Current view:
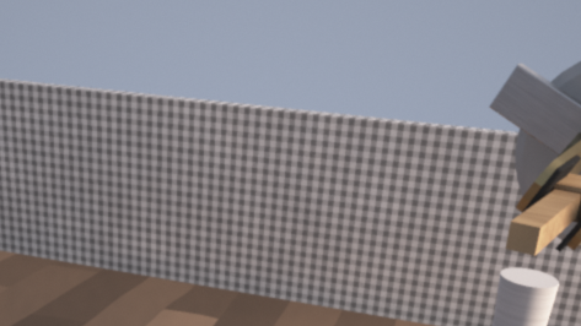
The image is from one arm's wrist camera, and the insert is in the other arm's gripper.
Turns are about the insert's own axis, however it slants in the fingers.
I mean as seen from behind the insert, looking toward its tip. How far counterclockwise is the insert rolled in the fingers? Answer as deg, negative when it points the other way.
-26
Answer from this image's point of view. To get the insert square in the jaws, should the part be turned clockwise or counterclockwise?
Clockwise
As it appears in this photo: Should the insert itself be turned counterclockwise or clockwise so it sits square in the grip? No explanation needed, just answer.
Clockwise
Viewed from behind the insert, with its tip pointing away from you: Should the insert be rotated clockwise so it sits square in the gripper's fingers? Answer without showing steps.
No
